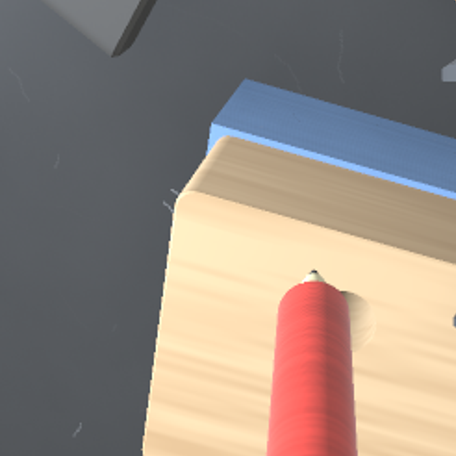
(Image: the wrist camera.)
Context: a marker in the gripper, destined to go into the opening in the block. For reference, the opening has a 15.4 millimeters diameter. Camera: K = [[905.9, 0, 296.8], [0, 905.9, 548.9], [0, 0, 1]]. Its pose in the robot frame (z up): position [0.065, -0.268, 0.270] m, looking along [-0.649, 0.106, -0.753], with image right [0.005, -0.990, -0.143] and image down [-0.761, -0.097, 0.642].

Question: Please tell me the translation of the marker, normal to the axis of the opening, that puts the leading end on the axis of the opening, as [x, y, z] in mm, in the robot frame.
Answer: [-13.3, -5.9, 0.0]
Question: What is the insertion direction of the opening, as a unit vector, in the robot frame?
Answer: [0.00, 0.00, -1.00]
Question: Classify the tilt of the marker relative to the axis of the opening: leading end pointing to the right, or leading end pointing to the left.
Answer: Left
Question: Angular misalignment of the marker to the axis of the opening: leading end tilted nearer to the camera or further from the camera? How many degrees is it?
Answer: Further, 2 deg
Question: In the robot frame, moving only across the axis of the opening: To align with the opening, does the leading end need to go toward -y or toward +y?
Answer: -y
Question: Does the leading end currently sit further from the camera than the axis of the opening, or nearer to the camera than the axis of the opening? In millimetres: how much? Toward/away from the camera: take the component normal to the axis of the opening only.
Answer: Nearer, 11.6 mm
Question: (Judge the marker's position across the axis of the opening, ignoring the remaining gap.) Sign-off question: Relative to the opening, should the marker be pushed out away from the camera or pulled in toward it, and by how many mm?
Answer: Out away from the camera, 11.6 mm
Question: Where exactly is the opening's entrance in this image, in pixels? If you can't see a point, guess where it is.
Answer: x=341, y=323
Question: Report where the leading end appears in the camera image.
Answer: x=314, y=273
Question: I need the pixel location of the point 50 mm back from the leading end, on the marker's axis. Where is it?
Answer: x=312, y=393
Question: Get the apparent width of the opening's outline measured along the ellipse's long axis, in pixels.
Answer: 68 px
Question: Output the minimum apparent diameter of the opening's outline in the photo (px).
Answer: 62 px
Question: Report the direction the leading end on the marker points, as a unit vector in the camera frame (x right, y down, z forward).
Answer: [0.02, -0.64, 0.76]
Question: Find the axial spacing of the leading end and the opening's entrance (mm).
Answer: 4.4 mm
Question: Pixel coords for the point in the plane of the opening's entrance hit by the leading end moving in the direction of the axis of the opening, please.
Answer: x=316, y=264
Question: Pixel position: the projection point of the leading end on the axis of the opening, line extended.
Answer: x=339, y=332
